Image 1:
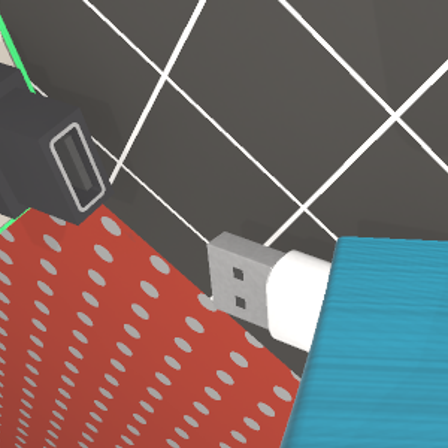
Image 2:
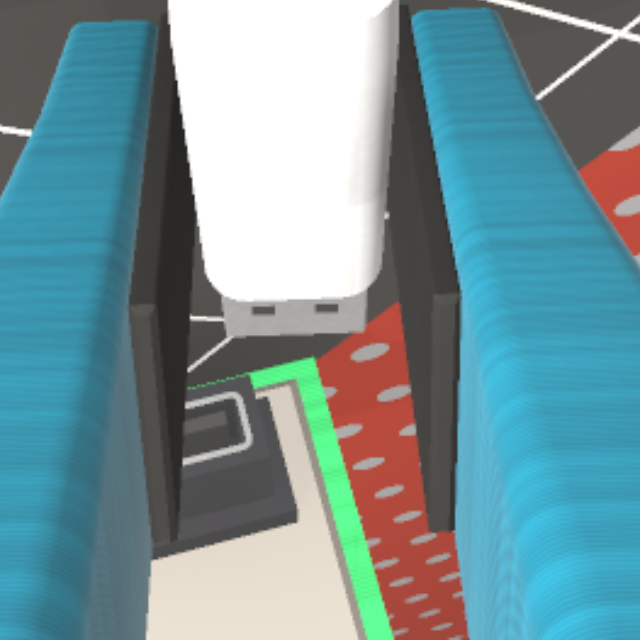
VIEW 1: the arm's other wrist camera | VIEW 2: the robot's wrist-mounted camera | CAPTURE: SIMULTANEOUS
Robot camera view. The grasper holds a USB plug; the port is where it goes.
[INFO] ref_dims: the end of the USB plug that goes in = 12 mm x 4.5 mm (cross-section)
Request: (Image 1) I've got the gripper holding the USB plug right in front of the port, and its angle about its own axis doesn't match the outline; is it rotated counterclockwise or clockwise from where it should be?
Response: It's rotated 13° clockwise from where it should be.

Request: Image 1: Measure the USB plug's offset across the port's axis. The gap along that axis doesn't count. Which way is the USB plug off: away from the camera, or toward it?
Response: away

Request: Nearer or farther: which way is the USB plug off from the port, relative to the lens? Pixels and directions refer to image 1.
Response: Farther

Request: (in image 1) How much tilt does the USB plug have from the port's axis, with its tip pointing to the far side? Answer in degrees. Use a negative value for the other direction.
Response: 0

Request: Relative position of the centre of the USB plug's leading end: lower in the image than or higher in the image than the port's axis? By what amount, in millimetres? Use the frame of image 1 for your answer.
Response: lower, 7 mm

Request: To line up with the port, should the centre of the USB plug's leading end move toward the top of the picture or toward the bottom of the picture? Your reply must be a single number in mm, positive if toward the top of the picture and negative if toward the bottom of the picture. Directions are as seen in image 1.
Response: 7

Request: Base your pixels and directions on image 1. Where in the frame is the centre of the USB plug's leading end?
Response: (218, 269)

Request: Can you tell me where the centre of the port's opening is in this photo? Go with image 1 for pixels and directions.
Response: (78, 168)

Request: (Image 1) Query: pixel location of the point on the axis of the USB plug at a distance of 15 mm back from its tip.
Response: (299, 300)

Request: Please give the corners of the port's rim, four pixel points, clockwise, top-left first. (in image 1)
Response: (52, 143), (75, 125), (102, 190), (82, 209)

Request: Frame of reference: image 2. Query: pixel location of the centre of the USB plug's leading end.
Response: (295, 311)

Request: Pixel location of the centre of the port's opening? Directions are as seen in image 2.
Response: (180, 435)

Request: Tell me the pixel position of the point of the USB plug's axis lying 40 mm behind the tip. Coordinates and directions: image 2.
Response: (286, 69)

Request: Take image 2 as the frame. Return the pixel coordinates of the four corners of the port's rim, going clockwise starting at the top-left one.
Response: (113, 427), (235, 396), (246, 442), (123, 474)

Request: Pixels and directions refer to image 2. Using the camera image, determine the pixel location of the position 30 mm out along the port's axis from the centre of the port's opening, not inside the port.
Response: (152, 315)

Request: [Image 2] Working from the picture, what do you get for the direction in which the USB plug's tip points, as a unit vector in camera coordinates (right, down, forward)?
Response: [0.02, 0.53, 0.85]

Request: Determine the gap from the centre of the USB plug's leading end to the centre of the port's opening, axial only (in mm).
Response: 23 mm

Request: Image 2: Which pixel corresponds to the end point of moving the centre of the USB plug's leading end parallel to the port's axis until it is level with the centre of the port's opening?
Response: (298, 403)

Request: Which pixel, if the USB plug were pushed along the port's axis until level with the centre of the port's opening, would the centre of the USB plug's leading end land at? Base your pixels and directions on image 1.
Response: (105, 227)
